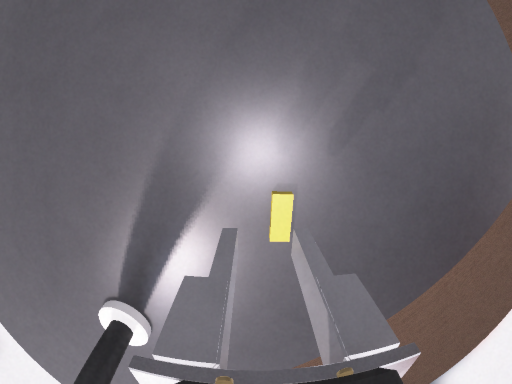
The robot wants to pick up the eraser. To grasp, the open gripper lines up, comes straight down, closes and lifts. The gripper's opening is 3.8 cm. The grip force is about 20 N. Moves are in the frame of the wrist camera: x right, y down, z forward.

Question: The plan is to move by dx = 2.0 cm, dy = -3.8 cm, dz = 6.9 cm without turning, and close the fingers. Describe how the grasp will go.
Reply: It's held firmly, and lifts cleanly.

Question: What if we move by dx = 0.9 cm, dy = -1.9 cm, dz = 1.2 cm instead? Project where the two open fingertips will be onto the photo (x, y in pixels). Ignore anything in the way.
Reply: (251, 213) and (302, 213)

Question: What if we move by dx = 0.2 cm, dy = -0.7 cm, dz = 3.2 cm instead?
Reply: (243, 225) and (288, 225)

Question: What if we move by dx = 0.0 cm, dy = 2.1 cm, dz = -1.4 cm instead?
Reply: (236, 276) and (294, 276)

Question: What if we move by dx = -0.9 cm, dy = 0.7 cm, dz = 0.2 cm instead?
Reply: (226, 250) and (279, 250)

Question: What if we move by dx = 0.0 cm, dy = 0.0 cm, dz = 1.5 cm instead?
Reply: (239, 237) and (289, 237)

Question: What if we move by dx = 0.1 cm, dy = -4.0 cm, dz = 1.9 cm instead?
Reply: (241, 185) and (290, 185)

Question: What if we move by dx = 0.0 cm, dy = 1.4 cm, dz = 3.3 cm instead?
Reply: (241, 249) and (285, 249)

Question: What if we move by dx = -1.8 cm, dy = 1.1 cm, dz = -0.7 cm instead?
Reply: (211, 258) and (267, 259)
